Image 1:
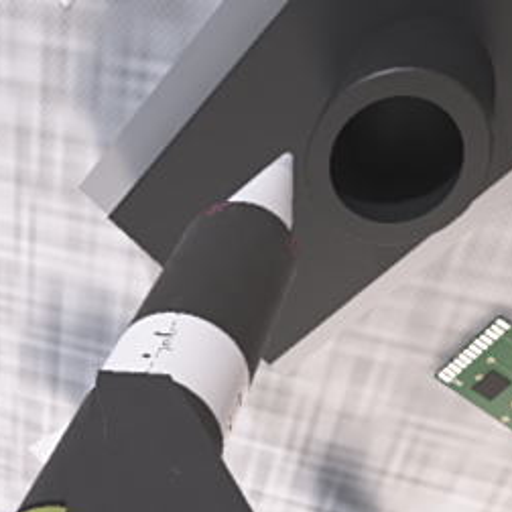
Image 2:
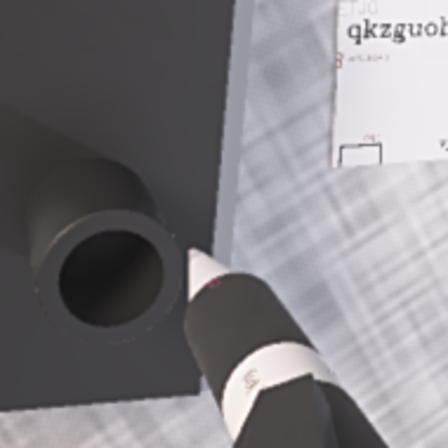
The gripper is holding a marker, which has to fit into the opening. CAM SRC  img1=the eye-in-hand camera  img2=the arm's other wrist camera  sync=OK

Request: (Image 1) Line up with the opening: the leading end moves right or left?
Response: right

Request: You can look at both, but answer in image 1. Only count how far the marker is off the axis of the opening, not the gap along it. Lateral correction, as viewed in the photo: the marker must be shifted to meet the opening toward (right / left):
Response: Right

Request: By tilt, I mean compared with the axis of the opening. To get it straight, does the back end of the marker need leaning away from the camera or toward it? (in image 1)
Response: Toward the camera

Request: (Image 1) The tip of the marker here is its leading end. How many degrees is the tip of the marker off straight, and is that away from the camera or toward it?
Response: 4°, toward the camera
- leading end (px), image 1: (287, 157)
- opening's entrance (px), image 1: (394, 162)
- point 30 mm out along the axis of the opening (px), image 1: (375, 231)
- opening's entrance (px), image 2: (112, 278)
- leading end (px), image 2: (193, 252)
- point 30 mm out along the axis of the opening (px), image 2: (135, 345)
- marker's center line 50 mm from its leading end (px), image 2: (253, 354)
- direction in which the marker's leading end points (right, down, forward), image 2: [-0.32, -0.16, 0.93]
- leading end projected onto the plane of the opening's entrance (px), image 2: (184, 237)
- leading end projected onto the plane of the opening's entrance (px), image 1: (296, 141)
